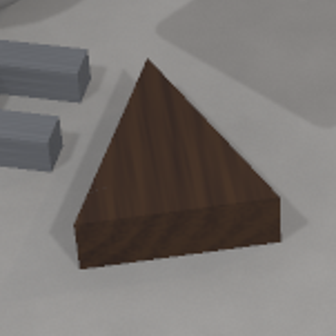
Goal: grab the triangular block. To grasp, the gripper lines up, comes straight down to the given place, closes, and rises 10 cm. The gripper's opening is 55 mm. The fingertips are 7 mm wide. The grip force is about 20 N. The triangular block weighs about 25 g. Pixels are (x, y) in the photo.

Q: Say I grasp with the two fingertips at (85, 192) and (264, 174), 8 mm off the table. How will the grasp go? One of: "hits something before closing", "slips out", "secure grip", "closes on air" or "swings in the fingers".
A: secure grip
